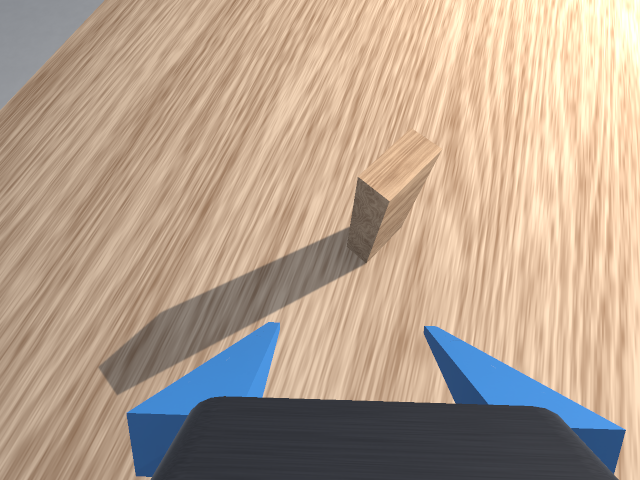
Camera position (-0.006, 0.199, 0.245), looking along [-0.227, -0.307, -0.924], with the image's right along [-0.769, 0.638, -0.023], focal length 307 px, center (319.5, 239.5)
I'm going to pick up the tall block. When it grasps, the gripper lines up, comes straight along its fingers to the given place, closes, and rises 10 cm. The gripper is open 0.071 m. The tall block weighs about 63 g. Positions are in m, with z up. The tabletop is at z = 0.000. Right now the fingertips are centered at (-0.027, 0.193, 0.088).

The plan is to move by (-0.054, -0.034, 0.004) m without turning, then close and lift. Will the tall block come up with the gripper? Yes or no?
No

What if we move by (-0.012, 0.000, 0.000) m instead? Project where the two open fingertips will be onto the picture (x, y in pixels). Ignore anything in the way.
(298, 310) and (440, 313)

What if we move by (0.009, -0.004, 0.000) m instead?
(260, 330) and (405, 334)

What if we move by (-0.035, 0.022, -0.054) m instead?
(353, 326) and (461, 329)

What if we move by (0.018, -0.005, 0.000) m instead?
(244, 342) and (390, 345)
